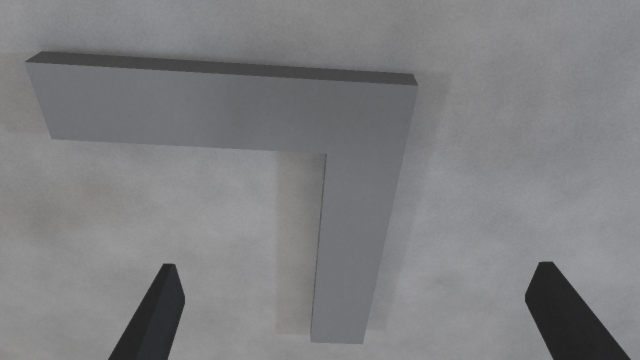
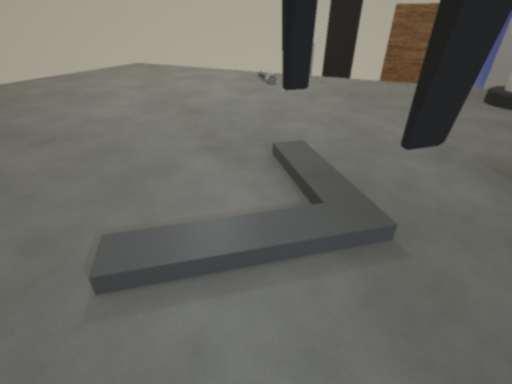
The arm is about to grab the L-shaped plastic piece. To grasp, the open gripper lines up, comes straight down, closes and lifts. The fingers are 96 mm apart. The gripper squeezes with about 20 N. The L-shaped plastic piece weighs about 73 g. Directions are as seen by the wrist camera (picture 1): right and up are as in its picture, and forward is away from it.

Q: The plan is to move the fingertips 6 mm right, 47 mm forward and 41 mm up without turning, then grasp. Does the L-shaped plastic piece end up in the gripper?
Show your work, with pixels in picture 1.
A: Open fingertips: (238, 145) and (485, 144)
Their height above the table: 7 mm
Way in: a finger hits the L-shaped plastic piece at (236, 148).
Answer: No
